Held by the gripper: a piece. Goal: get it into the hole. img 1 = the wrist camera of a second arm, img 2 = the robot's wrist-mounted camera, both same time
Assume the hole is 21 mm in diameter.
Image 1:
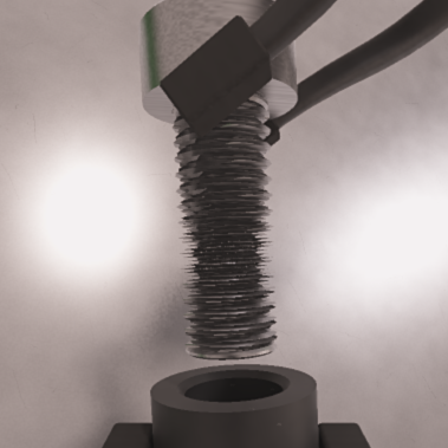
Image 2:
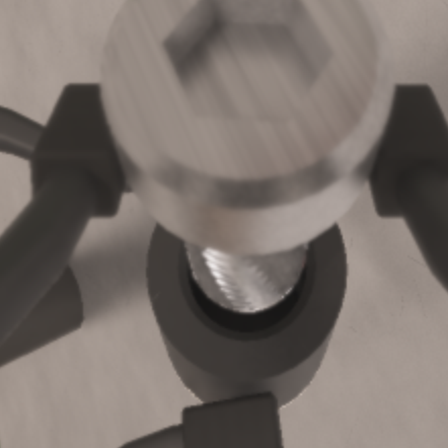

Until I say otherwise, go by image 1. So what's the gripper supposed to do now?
It's lined up and straight, so slide it straight in.
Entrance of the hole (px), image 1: (233, 383)
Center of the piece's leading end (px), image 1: (231, 350)
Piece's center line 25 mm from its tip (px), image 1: (226, 231)
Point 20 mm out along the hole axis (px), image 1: (229, 290)
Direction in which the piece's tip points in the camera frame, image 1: [0.05, 1.00, 0.08]
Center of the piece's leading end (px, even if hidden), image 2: (247, 248)
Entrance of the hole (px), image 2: (246, 261)
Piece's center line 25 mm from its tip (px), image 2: (247, 193)
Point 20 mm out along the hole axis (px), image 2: (247, 222)
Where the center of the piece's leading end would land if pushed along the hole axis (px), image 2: (246, 261)
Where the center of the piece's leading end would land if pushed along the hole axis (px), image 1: (233, 383)
